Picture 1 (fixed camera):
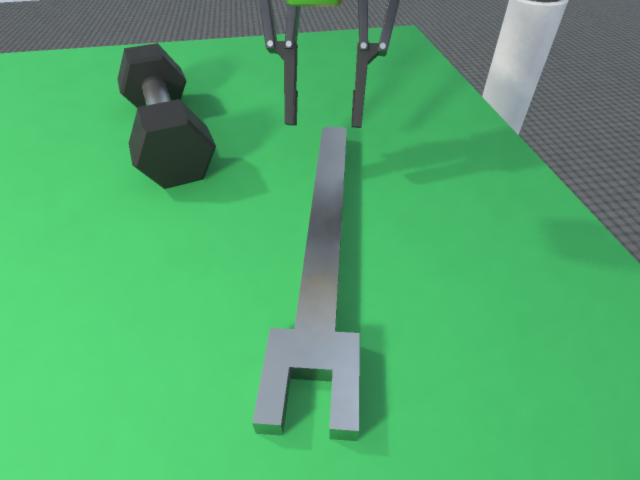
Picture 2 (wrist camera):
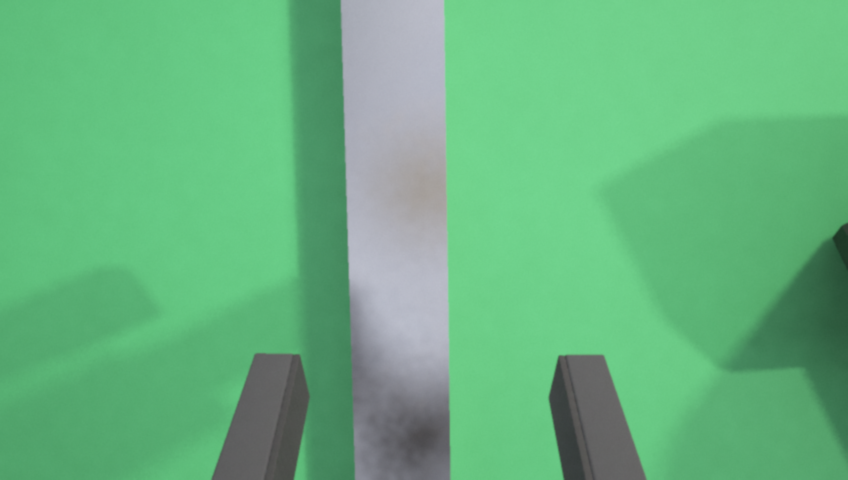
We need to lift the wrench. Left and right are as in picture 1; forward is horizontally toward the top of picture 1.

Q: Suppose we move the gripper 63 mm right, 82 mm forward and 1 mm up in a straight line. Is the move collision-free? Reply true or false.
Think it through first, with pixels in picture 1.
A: Path of the gripper's tip: [323, 125] to [387, 81]
Height above the table: 45 mm to 46 mm
Nothing is in the way.
Answer: true
